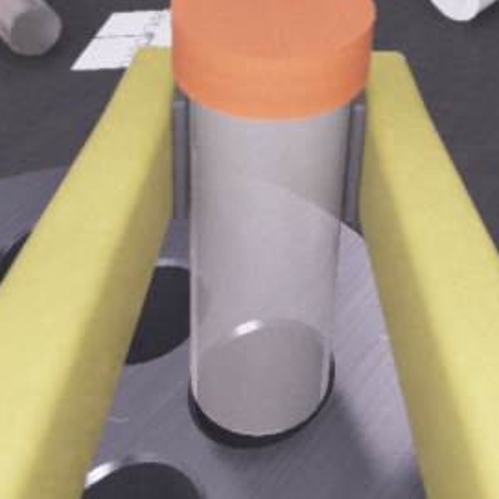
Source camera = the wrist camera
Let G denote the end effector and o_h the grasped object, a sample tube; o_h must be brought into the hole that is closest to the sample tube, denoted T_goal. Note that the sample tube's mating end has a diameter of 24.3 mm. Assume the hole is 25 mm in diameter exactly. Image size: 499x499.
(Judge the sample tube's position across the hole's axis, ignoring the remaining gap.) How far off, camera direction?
1.8 mm too close to the camera.
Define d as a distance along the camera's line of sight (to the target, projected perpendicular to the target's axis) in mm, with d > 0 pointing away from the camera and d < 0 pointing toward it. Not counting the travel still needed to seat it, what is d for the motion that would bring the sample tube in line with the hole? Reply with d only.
1.8
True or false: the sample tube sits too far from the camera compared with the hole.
False
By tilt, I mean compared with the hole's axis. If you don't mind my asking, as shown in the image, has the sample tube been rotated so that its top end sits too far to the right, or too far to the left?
Its top end sits 12.3° too far to the right.
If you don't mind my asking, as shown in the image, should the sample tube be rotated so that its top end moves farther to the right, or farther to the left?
Its top end should move 12.3° farther to the left.
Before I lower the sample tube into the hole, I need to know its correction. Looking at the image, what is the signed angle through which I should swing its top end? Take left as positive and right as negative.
12.3°
